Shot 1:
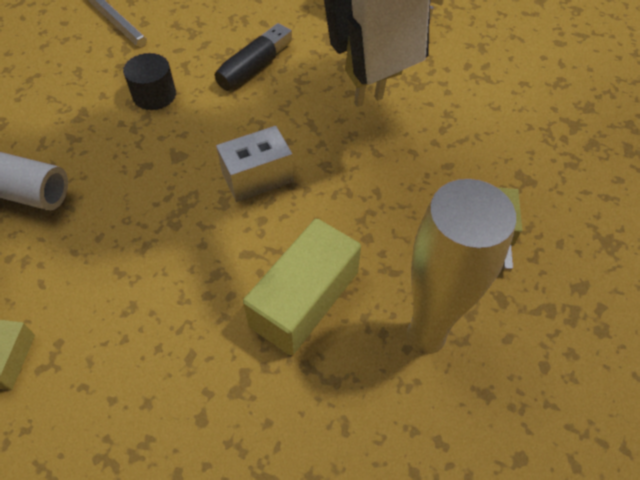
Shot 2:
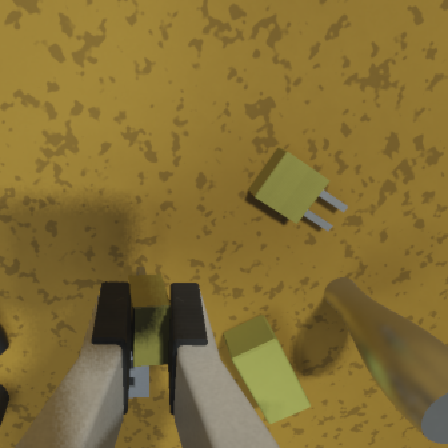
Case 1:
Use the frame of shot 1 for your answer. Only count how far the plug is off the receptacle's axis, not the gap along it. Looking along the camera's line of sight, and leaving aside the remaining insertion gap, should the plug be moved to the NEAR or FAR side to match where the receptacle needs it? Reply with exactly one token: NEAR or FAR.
NEAR
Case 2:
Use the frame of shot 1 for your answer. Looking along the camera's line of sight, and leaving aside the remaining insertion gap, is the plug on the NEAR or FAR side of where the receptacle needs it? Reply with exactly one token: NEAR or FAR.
FAR
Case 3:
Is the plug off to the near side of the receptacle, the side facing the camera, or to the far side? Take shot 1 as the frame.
far
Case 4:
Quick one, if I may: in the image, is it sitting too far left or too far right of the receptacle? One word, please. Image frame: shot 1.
right
